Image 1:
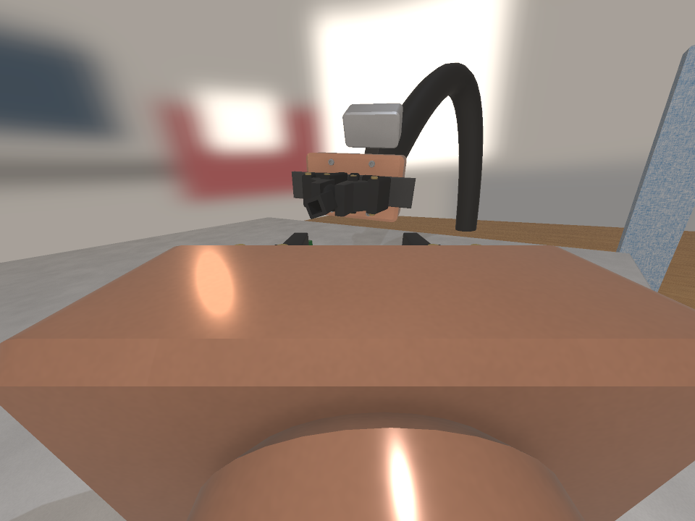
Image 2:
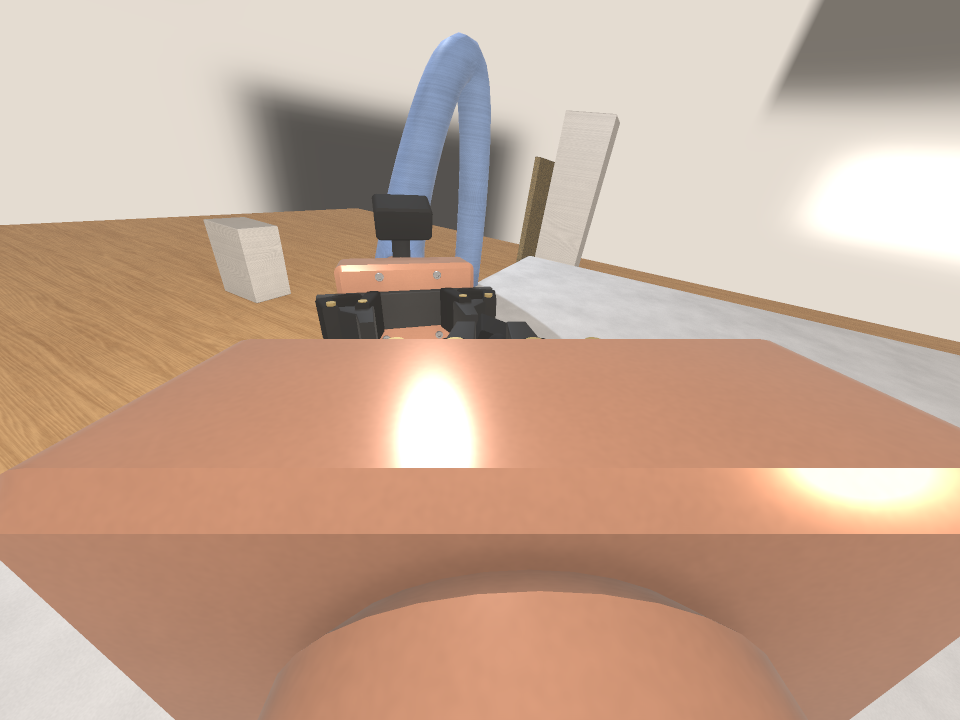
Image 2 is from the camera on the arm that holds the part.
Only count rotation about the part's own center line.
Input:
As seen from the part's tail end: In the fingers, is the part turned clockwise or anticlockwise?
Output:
Clockwise

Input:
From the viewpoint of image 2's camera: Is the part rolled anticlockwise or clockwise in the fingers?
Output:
Clockwise

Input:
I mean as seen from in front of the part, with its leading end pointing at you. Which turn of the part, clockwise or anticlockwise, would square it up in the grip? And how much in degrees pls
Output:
Clockwise, 22°

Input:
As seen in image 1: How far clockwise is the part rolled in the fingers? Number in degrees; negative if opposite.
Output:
-22
